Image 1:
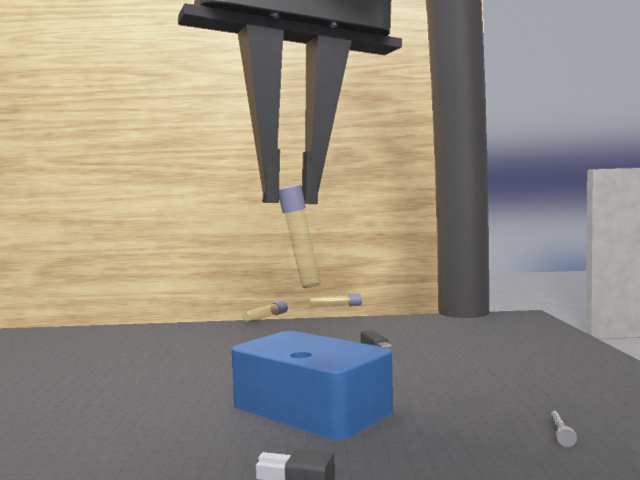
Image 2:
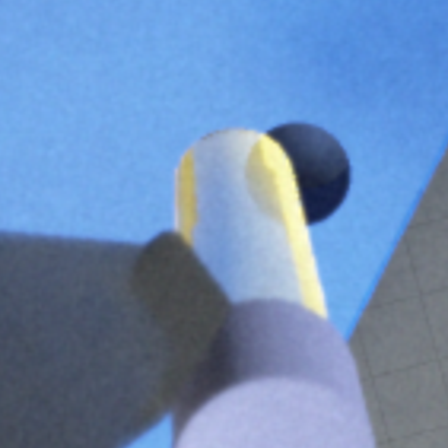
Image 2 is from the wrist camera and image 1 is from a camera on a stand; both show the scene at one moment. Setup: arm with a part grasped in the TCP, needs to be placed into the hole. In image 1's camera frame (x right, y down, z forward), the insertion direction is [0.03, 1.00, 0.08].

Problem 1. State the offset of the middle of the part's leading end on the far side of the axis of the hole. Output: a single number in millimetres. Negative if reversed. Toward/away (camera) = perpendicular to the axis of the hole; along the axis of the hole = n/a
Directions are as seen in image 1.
2.5

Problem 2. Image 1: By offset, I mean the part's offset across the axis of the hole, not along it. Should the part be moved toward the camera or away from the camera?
toward the camera

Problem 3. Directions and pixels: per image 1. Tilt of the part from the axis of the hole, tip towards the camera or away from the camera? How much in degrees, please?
away, 4 degrees

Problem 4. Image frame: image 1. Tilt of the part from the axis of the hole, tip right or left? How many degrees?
right, 11 degrees
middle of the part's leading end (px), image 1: [311, 285]
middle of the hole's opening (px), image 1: [300, 355]
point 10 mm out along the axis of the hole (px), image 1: [300, 338]
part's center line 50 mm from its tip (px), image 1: [292, 202]
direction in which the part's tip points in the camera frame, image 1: [0.22, 0.96, 0.16]
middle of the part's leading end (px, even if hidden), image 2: [233, 181]
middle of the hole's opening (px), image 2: [297, 174]
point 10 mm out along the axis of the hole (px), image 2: [294, 190]
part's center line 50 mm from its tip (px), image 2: [266, 409]
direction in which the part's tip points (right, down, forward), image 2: [-0.16, -0.36, 0.92]
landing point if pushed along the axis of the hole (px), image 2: [260, 120]
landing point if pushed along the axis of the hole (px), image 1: [313, 353]

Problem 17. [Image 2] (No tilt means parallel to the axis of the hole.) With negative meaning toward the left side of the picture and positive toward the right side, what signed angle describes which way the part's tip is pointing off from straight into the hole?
-7°

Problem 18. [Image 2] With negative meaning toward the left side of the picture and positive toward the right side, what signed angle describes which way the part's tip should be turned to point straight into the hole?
+7°

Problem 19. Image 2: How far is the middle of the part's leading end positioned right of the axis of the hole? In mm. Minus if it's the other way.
-4.4
